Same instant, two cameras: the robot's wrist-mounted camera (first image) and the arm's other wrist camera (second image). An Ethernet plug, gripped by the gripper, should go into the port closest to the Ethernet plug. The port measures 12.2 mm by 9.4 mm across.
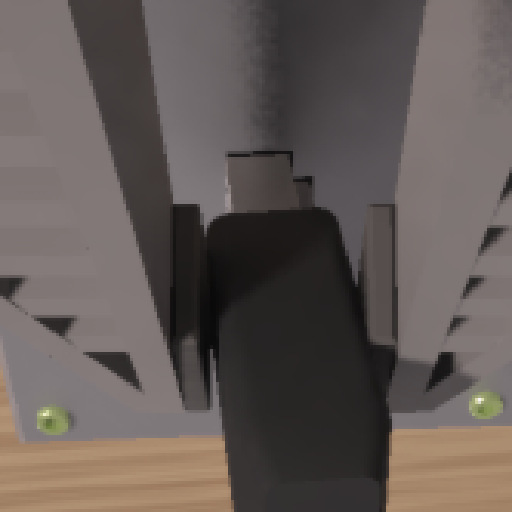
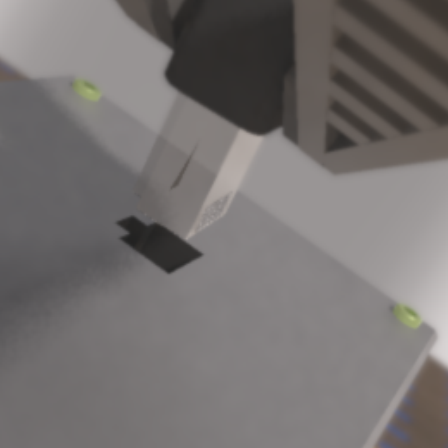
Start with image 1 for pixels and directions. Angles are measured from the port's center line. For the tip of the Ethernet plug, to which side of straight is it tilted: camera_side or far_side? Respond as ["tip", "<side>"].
["tip", "far_side"]

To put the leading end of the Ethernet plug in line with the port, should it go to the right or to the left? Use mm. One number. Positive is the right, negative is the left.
0

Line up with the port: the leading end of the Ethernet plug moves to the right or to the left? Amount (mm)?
0 mm

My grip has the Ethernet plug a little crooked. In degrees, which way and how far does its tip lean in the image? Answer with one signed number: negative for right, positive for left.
4°

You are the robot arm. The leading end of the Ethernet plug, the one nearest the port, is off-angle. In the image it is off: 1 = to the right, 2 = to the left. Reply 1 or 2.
2

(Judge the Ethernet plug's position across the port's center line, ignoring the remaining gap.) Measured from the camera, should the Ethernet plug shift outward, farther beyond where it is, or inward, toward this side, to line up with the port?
Outward

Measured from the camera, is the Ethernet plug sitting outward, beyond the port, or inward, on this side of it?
Inward

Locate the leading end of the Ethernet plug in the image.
x=257, y=205

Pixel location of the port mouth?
x=261, y=199

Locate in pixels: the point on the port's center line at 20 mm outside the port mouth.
x=268, y=319

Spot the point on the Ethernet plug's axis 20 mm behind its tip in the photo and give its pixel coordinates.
x=278, y=314

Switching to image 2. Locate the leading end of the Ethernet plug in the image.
x=181, y=213

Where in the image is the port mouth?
x=162, y=246

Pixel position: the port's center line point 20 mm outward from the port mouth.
x=249, y=104

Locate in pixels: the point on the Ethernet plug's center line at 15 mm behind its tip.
x=236, y=98

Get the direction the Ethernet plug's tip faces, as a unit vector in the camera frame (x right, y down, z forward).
[-0.43, 0.80, 0.42]

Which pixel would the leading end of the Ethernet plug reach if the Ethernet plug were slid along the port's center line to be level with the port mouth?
x=155, y=255

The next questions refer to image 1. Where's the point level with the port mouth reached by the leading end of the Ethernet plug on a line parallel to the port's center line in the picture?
x=255, y=171
